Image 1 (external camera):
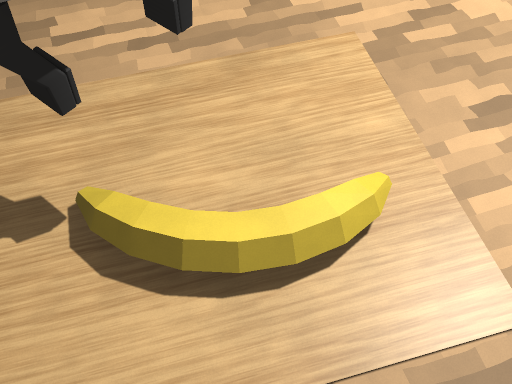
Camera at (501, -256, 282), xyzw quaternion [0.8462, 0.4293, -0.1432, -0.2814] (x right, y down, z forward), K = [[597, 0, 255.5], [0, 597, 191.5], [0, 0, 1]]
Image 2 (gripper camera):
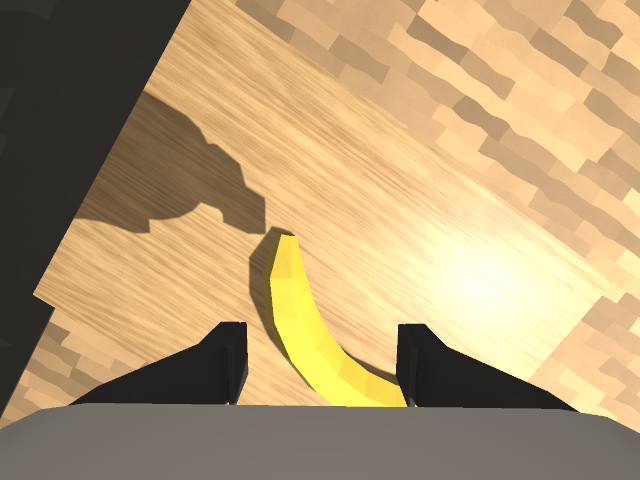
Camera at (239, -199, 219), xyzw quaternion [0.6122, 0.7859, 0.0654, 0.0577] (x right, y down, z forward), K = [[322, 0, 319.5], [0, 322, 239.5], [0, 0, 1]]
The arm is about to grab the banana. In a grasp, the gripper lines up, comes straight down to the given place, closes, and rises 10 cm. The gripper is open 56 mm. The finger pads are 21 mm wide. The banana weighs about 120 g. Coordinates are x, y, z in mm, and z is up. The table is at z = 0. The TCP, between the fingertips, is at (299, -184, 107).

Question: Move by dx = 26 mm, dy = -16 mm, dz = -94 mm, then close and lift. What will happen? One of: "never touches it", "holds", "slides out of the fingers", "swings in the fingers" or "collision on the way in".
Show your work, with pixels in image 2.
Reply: Open fingertips: (248, 307) and (331, 308)
Their height above the table: 12 mm
Way in: clear.
The fingers overlap it by 18 mm from their tips.
Width at the pads: 40 mm
Once gripped, the pads press on it about 10° from head-on.
Weight: about 120 g
Center of mass: (338, 359), 49 mm horizontally from the middle of where it's gripped
The pads can hold that.
Answer: holds

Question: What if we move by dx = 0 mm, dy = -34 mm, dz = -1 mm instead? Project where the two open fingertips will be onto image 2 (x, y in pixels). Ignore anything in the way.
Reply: (160, 325) and (308, 326)

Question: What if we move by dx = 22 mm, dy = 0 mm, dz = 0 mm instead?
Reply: (236, 399) and (380, 400)

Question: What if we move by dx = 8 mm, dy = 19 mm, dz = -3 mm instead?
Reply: (292, 374) and (435, 376)

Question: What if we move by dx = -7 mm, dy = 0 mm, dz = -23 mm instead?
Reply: (263, 307) and (389, 309)
